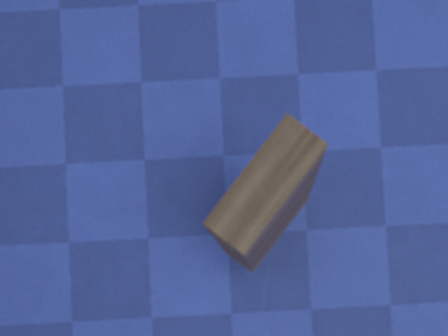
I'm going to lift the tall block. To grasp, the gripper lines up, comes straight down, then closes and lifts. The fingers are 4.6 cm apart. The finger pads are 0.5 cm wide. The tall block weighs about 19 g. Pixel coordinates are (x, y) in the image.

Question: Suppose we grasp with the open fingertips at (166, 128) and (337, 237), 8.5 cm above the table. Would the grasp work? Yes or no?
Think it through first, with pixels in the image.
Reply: Way in: clear.
Between the pads: nothing. They close 0.9 cm short of it.
Answer: No
